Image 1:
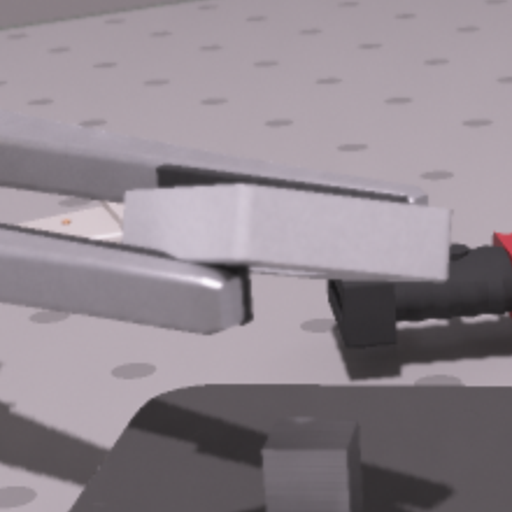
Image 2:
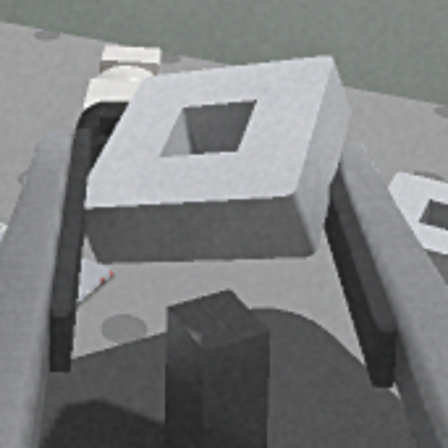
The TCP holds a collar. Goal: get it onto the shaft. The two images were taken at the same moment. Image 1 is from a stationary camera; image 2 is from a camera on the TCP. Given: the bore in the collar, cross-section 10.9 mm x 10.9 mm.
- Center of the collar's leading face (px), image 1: x=280, y=271
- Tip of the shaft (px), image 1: x=311, y=433
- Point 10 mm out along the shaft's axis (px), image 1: x=306, y=356
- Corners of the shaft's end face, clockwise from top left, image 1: x=277, y=417, x=358, y=418, x=346, y=450, x=262, y=449
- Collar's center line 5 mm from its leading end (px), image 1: x=283, y=229
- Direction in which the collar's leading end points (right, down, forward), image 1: [-0.08, 1.00, -0.02]
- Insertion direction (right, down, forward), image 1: [0.07, 0.95, 0.31]
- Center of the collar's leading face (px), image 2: x=229, y=183
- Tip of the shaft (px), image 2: x=217, y=318
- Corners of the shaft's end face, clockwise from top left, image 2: x=166, y=306, x=230, y=288, x=270, y=330, x=204, y=350
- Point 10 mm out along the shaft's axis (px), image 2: x=219, y=248
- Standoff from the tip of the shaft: 20.6 mm
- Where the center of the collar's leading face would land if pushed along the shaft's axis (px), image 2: x=225, y=330
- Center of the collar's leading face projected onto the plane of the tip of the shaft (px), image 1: x=290, y=432

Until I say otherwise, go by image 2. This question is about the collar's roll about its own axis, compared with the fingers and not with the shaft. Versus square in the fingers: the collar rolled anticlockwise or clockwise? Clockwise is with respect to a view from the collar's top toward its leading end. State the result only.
Clockwise

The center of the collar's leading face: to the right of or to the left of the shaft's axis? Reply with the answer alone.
Right

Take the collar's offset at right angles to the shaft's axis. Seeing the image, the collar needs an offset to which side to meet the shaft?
The left

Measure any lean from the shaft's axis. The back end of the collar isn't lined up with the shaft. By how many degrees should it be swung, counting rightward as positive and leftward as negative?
+19°

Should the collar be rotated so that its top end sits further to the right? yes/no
yes

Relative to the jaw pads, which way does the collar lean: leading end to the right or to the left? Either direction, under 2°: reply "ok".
Right

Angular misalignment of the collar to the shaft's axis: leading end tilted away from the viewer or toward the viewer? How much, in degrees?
Away, 8°

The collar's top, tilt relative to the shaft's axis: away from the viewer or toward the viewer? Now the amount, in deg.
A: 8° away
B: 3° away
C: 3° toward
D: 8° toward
D

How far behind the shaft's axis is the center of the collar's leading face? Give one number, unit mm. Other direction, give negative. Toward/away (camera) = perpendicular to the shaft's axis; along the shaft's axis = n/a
-2.4
